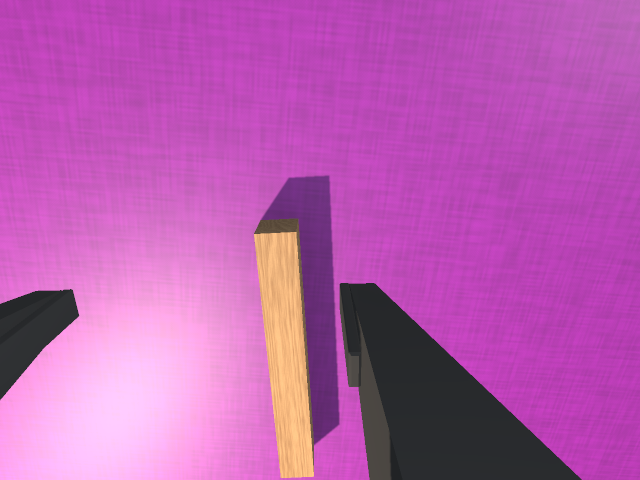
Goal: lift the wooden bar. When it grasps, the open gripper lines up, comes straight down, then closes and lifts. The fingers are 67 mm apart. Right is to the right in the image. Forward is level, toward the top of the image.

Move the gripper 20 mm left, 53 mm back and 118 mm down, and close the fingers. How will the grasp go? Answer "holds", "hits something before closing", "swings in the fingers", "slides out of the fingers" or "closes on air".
hits something before closing

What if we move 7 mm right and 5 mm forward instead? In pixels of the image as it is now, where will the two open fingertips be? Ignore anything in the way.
[99, 283] and [366, 277]

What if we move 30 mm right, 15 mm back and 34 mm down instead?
[228, 293] and [419, 288]

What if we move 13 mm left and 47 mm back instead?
[64, 444] and [292, 439]

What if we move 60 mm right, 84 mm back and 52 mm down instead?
[313, 411] and [462, 407]

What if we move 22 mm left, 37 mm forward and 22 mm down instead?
[17, 146] and [258, 140]

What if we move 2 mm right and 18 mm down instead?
[116, 273] and [342, 268]
